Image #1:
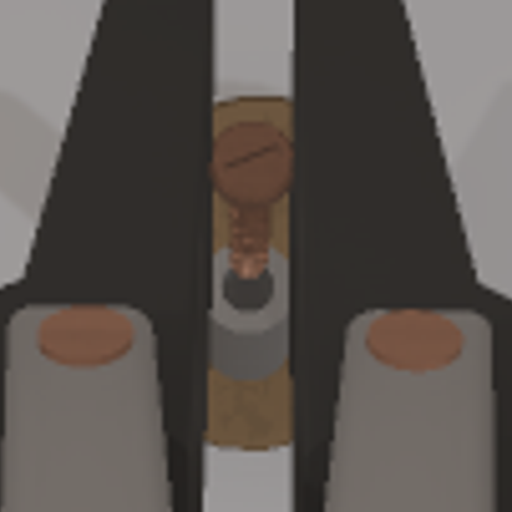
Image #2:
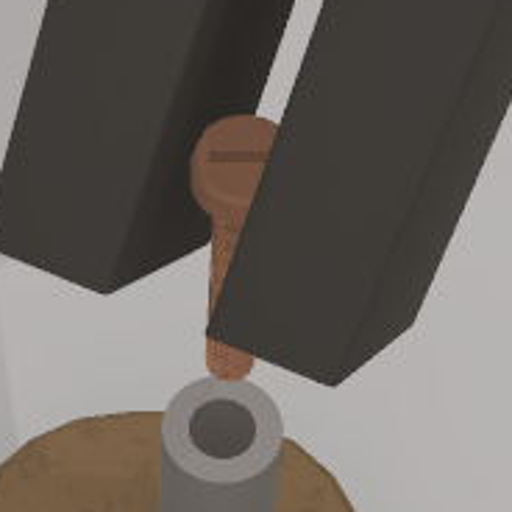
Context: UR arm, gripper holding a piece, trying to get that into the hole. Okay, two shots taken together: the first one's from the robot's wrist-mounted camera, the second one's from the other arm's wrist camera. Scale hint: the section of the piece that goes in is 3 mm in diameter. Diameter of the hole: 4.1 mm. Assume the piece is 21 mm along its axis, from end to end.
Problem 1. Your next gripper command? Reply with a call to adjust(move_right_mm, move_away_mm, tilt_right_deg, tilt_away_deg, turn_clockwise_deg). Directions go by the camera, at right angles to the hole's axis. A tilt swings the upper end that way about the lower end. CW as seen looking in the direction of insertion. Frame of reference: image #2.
adjust(-0.1, -0.3, 0, 0, 0)
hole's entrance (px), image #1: (248, 286)
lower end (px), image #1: (248, 259)
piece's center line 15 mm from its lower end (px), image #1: (251, 192)
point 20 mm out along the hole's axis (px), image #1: (249, 201)
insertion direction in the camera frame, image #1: [-0.01, 0.39, 0.92]
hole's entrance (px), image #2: (222, 428)
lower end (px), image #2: (229, 360)
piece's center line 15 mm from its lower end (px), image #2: (240, 223)
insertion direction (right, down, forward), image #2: [-0.01, 0.42, 0.91]
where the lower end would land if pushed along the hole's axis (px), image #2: (224, 424)
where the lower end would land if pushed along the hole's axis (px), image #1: (248, 290)
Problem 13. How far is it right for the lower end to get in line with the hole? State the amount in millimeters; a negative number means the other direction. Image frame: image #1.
0.0
